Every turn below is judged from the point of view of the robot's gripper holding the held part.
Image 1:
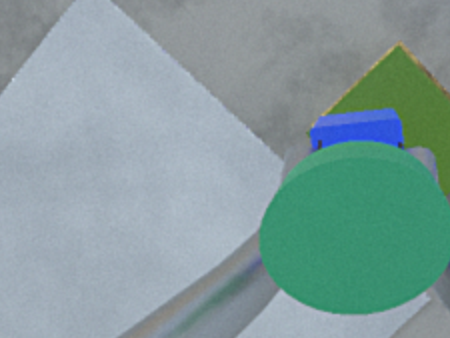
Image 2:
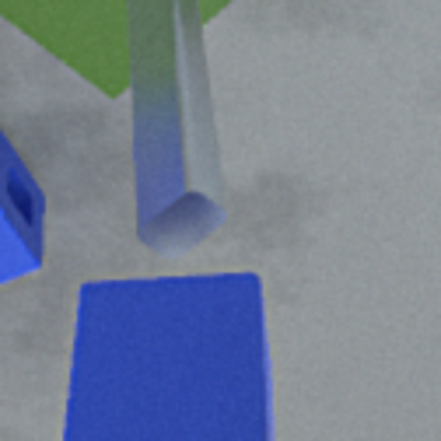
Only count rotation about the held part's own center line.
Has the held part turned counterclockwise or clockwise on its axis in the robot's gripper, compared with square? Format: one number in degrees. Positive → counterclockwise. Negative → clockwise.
+7.5
